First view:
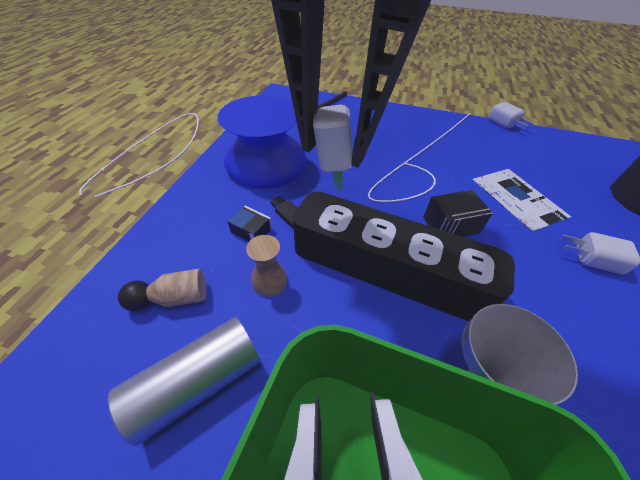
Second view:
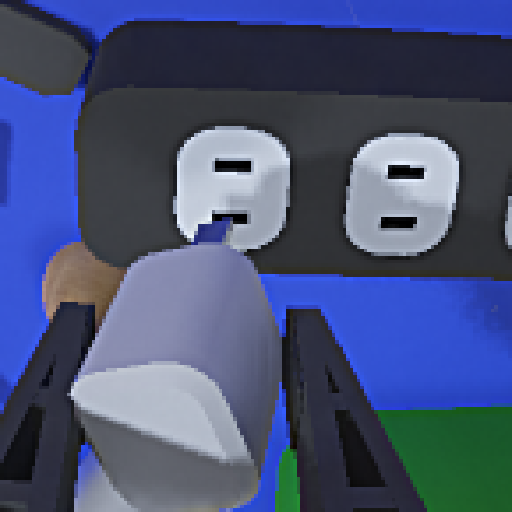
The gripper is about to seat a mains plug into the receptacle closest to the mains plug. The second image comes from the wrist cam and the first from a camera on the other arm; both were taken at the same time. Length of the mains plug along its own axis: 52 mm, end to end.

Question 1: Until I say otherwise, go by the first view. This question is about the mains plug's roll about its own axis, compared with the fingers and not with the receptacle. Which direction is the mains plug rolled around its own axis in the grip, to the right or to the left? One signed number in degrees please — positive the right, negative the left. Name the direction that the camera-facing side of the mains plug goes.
22
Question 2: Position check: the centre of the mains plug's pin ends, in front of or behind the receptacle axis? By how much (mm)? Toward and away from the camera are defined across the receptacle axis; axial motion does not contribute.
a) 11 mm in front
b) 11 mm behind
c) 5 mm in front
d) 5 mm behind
d
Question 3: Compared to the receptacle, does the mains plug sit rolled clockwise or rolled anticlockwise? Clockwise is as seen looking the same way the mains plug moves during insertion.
Anticlockwise
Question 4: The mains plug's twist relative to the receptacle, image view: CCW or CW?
CCW
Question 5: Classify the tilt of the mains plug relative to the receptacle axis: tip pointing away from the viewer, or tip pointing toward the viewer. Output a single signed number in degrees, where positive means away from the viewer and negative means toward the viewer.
-3
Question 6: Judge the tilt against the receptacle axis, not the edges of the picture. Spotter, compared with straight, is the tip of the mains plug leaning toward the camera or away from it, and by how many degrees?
Toward the camera, 3°
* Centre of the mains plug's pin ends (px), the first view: [339, 183]
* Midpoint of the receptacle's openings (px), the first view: [335, 217]
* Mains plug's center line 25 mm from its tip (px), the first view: [335, 153]
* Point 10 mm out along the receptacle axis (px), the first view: [336, 208]
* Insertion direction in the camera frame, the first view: [-0.02, 0.64, 0.77]
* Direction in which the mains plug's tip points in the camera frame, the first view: [0.14, 0.69, 0.71]
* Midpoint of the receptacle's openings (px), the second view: [232, 192]
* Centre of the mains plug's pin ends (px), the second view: [228, 253]
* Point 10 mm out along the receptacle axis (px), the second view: [232, 216]
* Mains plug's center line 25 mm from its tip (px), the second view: [201, 336]
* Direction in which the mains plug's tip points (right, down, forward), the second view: [0.23, -0.49, 0.84]
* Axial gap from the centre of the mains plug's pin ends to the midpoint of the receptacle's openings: 31 mm
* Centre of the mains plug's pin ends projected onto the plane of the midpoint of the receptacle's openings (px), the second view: [226, 172]
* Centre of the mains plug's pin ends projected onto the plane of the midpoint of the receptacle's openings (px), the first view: [336, 213]
